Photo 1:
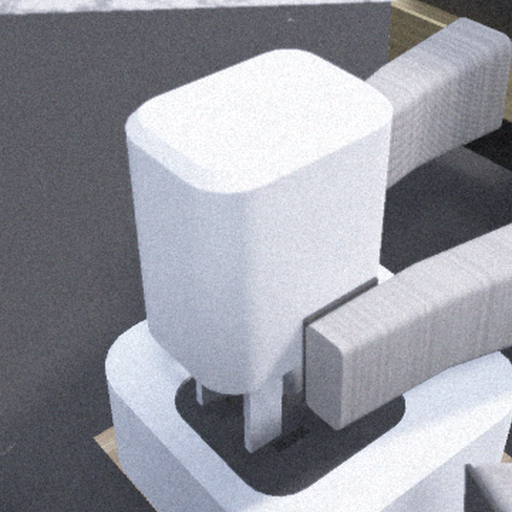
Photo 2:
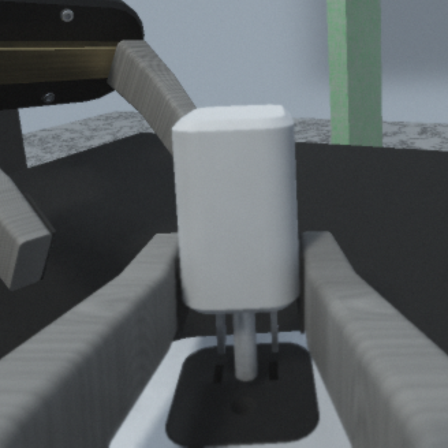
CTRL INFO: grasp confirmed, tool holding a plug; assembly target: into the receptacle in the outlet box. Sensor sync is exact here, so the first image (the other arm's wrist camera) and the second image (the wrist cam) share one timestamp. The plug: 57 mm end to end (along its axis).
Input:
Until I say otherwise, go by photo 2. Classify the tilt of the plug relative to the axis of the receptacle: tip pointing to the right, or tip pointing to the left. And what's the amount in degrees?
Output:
left, 0.9°

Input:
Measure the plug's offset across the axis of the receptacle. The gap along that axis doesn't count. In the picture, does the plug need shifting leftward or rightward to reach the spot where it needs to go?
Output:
It needs shifting leftward.

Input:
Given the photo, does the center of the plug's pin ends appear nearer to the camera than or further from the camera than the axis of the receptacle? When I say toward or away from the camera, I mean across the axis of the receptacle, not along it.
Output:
further
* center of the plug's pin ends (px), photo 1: (262, 403)
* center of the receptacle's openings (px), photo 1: (289, 400)
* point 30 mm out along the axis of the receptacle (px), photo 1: (294, 268)
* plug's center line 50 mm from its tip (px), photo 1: (260, 151)
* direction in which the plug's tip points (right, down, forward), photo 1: [0.01, 0.77, 0.63]
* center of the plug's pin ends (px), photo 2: (247, 359)
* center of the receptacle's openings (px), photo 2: (244, 386)
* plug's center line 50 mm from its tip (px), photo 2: (237, 144)
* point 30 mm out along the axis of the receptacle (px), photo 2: (236, 255)
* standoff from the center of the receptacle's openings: 2.8 mm
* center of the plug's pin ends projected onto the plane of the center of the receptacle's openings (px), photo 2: (248, 371)
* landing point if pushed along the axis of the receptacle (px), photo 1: (262, 414)

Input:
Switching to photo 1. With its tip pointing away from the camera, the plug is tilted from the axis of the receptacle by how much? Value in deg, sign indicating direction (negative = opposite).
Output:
-0.7
